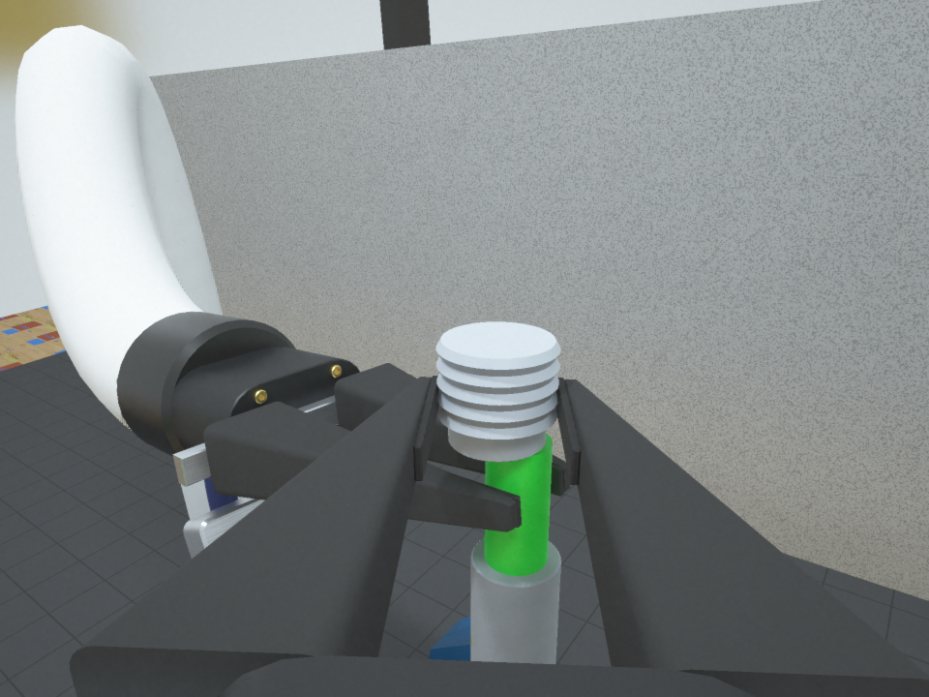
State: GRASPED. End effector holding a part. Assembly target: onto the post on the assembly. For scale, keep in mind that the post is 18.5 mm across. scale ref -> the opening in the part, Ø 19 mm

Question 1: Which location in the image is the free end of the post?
[518, 440]
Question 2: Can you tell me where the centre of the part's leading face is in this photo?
[496, 438]
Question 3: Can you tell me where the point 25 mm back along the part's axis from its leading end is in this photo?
[498, 352]
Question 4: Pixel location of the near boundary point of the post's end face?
[519, 456]
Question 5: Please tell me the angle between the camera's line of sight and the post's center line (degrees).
63°
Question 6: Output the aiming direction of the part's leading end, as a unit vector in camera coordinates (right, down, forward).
[0.00, 0.94, 0.33]
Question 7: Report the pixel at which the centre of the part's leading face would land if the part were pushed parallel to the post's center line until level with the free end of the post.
[496, 440]
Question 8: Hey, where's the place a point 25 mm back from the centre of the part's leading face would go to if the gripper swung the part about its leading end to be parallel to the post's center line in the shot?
[498, 352]
